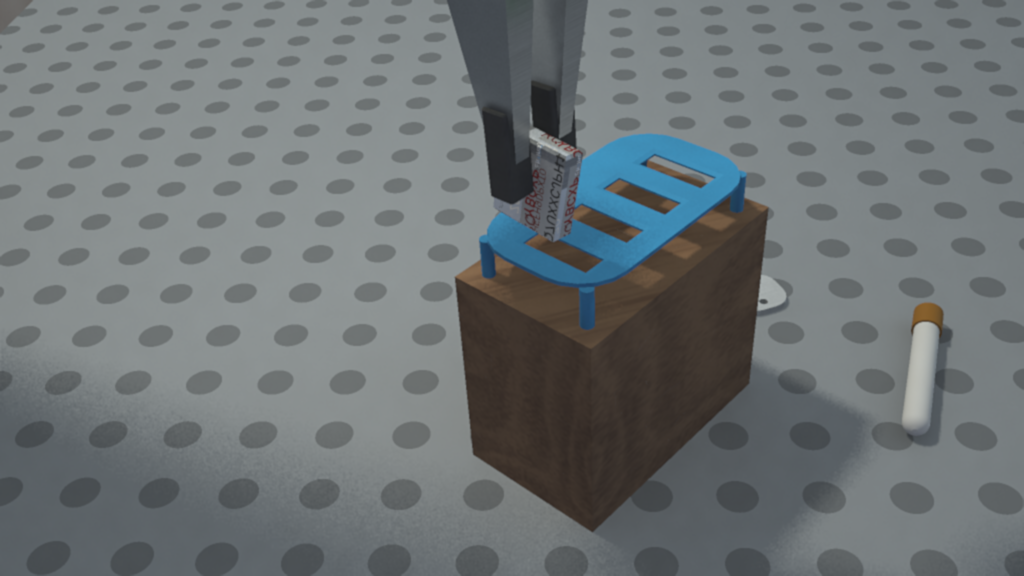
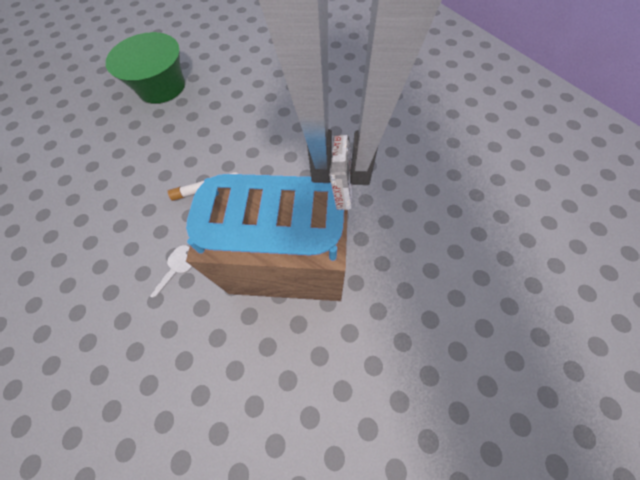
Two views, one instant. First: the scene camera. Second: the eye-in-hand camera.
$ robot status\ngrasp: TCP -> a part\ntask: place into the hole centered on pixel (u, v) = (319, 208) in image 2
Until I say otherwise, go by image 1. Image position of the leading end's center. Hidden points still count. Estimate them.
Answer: [531, 222]
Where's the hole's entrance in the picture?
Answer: [562, 249]
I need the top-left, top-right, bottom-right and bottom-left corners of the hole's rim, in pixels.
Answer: [522, 240], [541, 228], [604, 257], [585, 271]
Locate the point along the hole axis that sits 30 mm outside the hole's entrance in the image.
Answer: [560, 172]
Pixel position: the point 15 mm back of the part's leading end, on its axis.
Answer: [536, 181]
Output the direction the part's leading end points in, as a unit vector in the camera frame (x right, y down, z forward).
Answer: [-0.10, 0.82, 0.56]
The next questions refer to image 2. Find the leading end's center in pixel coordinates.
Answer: [345, 191]
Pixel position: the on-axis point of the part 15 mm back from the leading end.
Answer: [342, 173]
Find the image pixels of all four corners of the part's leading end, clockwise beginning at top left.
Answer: [341, 175], [351, 175], [349, 208], [338, 209]
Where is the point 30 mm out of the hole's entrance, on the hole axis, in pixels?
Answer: [317, 180]
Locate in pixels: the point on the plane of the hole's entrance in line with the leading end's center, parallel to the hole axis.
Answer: [344, 208]
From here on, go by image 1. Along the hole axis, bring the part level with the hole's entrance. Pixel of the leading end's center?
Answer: [533, 271]
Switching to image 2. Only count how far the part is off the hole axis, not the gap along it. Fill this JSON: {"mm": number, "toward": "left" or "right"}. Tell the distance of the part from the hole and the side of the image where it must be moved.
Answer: {"mm": 16, "toward": "left"}
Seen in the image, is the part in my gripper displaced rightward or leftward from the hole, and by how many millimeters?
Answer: Rightward, 16 mm
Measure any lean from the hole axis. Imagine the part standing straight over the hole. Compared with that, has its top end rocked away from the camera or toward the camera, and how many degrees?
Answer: Away from the camera, 5 degrees.
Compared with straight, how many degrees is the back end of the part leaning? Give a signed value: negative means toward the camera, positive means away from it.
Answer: +5°
